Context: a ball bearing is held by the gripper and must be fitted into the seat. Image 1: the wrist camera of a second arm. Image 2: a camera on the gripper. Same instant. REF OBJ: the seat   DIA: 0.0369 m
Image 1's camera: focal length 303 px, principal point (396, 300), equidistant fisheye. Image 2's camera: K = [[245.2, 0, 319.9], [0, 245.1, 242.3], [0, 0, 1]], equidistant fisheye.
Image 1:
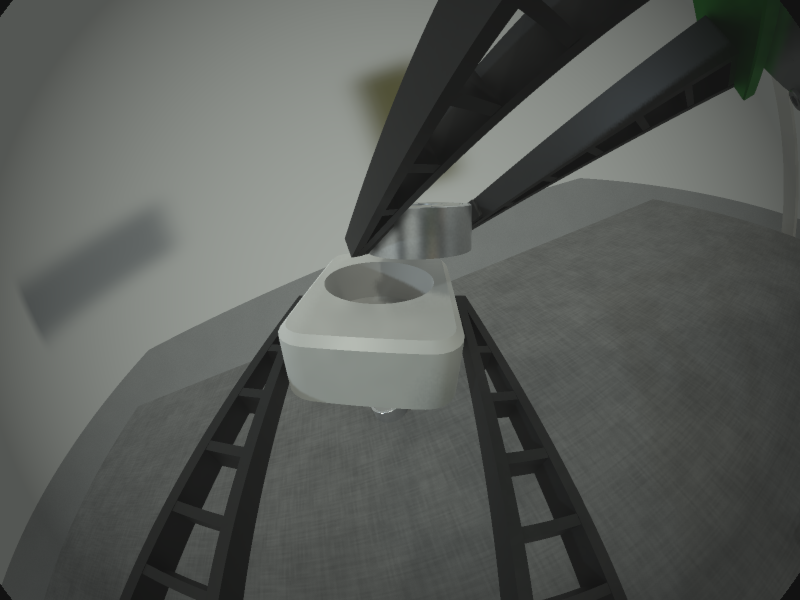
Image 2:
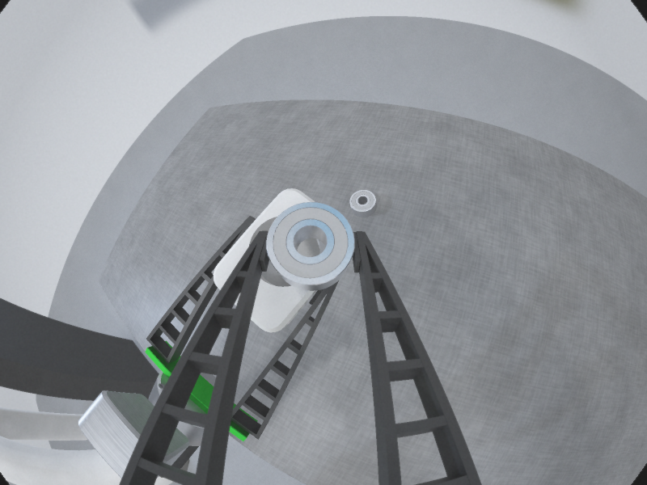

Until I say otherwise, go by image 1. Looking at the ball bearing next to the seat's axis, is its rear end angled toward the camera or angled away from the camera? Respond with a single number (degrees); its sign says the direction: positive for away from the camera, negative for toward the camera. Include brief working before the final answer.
Leading end at (419, 247)
10 mm back along its center line: (418, 219)
If it were straight, that would be at (420, 219)
The difference has a component of 0.5 px away from the camera
At about 0.57 px/mm, that's 0.5 / 0.57 = 0.9 mm
Its rear end leans asin(0.9 / 10) = 5° that way, so its leading end points toward the camera
Final answer: +5

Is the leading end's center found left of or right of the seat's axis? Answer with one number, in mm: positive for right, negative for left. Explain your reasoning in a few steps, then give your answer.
Leading end at (419, 247), seat at (379, 279)
Gap along the axis ≈ 9.4 mm
Pushed straight in, it lands at (418, 273)
Its miss has a component of 39.1 px right
Scale that way ≈ 2.89 px/mm
Offset = 39.1 / 2.89 = 13.5 mm
Final answer: +13.5

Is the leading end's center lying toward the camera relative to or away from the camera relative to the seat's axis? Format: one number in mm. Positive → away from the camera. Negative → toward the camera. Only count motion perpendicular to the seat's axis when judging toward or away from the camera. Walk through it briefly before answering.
Image 1: leading end at (419, 247), seat at (379, 279)
Image 2: leading end at (311, 252), seat at (283, 250)
Let g be the gap along the axis, d the offset away from image 1's camera, and s the offset to the right in image 1
s ≈ 13.5 mm
In image 1 it looks 10.8 mm out along the axis: 0.93 g + 0.37 d - 0.03 s = 10.8
In image 2 it looks 9.5 mm across the axis (right is positive): 0.97 d + 0.23 s = 9.5
Solving: g = 9.4 mm, d = 6.6 mm
Final answer: +6.6
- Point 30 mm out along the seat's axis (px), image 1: (378, 189)
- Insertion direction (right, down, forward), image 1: [-0.01, 0.90, 0.44]
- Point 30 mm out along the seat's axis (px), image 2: (271, 234)
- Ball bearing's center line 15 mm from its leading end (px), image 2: (310, 240)
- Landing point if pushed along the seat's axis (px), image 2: (312, 255)

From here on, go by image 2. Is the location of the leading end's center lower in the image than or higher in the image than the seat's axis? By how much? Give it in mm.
Lower, 2.8 mm
